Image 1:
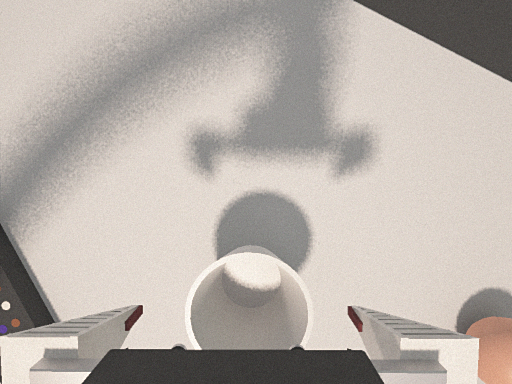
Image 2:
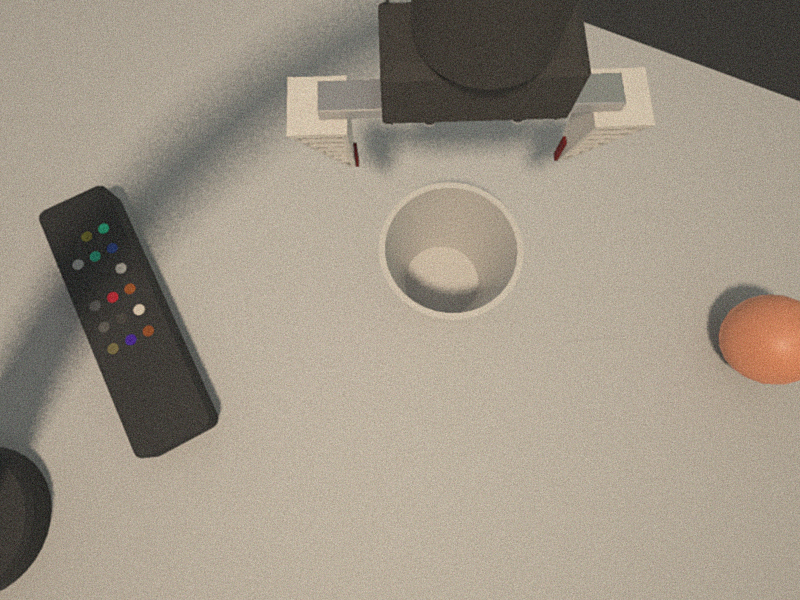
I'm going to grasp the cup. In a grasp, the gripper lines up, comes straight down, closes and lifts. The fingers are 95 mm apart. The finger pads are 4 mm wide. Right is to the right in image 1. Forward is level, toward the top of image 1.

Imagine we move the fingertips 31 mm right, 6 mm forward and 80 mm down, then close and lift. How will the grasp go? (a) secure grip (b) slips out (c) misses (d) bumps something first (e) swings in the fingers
d

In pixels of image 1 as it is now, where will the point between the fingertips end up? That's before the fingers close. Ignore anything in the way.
(291, 252)

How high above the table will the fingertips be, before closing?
41 mm
